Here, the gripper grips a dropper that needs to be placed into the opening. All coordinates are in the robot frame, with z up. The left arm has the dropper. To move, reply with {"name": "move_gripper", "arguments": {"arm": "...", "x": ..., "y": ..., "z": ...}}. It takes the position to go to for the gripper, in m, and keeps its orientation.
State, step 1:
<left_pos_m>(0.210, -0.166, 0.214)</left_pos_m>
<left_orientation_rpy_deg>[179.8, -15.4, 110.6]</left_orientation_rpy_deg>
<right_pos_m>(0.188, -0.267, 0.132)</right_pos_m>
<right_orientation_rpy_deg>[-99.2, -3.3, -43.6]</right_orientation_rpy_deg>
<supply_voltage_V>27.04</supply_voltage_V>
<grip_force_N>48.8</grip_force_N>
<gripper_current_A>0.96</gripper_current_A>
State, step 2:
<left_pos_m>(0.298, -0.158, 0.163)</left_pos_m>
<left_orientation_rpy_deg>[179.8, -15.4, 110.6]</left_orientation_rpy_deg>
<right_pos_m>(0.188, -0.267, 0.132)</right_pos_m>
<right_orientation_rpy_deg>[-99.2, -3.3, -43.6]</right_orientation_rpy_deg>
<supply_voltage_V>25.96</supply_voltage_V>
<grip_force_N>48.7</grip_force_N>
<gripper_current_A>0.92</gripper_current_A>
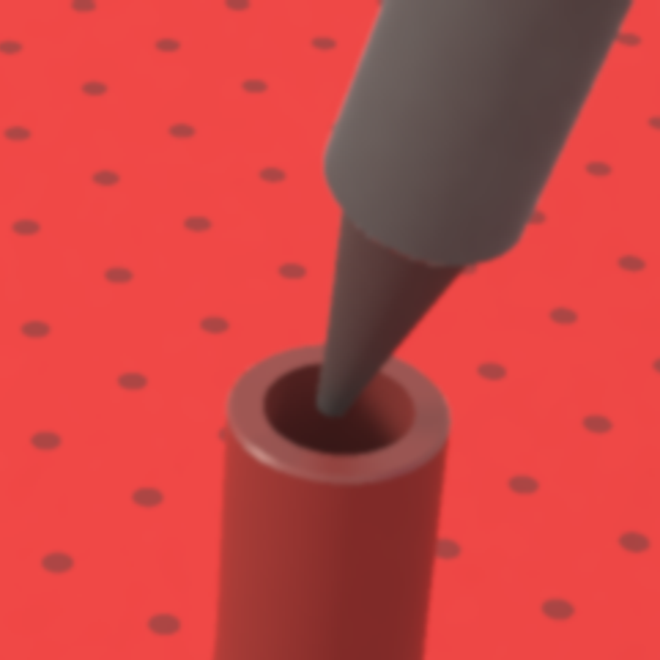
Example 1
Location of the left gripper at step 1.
(0.210, -0.166, 0.214)
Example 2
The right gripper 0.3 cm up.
{"name": "move_gripper", "arguments": {"arm": "right", "x": 0.188, "y": -0.267, "z": 0.135}}
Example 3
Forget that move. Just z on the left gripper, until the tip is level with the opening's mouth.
{"name": "move_gripper", "arguments": {"arm": "left", "x": 0.298, "y": -0.158, "z": 0.162}}
